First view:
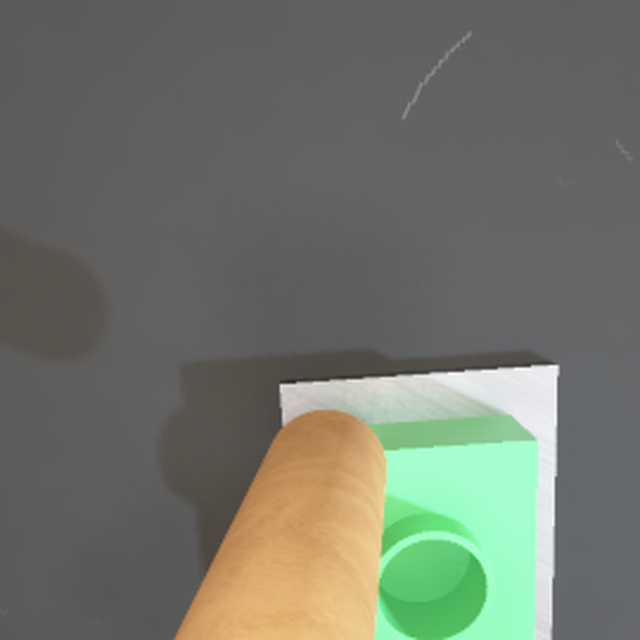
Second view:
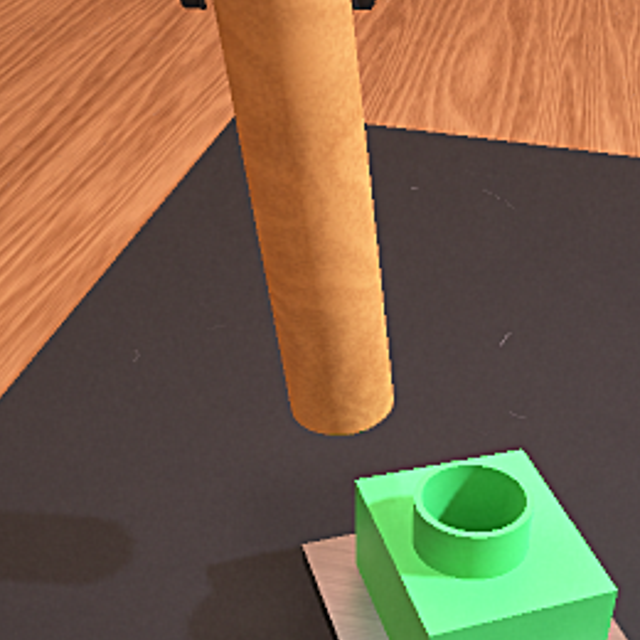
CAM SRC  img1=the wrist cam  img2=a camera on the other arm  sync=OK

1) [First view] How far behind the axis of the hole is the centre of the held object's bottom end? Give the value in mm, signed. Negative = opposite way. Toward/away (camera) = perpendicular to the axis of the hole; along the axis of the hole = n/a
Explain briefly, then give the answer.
The first view: leading end at (327, 465), hole at (432, 591)
The second view: leading end at (343, 408), hole at (474, 497)
Let g be the gap along the axis, d the offset away from the first view's camera, and s the offset to the right in the first view
s ≈ -15.2 mm
In the first view it looks -33.2 mm out along the axis: 0.4 g + 0.91 d + 0.08 s = -33.2
In the second view it looks 20.0 mm out along the axis: 0.77 g - 0.51 d + 0.38 s = 20.0
Solving: g = 7.9 mm, d = -38.6 mm
Answer: -38.6

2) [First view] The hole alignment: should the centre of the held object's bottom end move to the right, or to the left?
right

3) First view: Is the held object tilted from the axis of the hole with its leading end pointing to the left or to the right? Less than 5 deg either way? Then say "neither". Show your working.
Leading end at (327, 465)
50 mm back along its center line: (303, 551)
If it were straight, that would be at (337, 540)
The difference has a component of 35.7 px to the left
At about 5.93 px/mm, that's 35.7 / 5.93 = 6.0 mm
Its back end leans asin(6.0 / 50) = 7° that way, so its leading end points to the right
Answer: right
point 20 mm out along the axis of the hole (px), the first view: (445, 625)
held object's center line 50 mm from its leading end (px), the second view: (317, 233)
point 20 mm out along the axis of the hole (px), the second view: (479, 431)
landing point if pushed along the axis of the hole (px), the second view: (344, 433)
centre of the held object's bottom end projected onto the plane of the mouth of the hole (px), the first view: (326, 456)

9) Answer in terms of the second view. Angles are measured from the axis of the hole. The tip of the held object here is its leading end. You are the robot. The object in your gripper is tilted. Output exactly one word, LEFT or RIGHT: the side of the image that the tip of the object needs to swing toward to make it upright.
LEFT

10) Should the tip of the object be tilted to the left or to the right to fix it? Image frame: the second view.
The tip should be tilted to the left.

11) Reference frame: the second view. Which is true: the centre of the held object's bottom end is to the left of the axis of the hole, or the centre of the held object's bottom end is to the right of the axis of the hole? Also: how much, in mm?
left, 33.4 mm

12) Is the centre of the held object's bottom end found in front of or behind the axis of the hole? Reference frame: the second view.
behind
